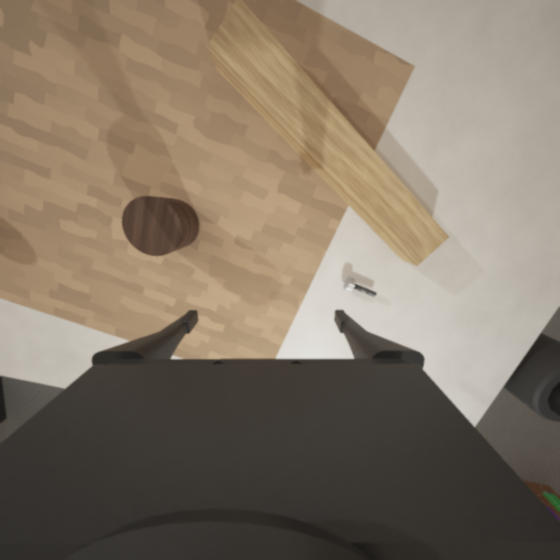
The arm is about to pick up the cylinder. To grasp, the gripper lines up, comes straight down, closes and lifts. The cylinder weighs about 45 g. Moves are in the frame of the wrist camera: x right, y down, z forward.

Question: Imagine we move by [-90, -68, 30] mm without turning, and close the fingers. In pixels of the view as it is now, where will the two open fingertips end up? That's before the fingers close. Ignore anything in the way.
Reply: [107, 232] and [222, 232]

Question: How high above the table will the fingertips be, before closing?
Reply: 26 mm

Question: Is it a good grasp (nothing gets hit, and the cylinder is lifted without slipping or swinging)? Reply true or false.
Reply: true

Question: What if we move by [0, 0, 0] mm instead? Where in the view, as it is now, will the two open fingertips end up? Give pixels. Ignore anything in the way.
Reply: [197, 315] and [333, 315]

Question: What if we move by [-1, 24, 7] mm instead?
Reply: [201, 344] and [331, 344]

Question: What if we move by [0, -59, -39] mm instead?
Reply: [173, 222] and [350, 222]

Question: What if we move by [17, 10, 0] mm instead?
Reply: [220, 329] and [356, 329]
